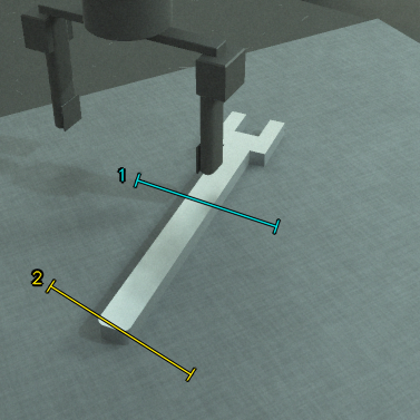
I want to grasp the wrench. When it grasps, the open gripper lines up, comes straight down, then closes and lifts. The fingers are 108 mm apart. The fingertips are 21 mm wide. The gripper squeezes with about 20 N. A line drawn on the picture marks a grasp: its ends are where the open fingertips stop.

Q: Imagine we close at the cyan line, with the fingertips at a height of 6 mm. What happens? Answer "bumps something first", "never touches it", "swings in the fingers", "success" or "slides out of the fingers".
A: success
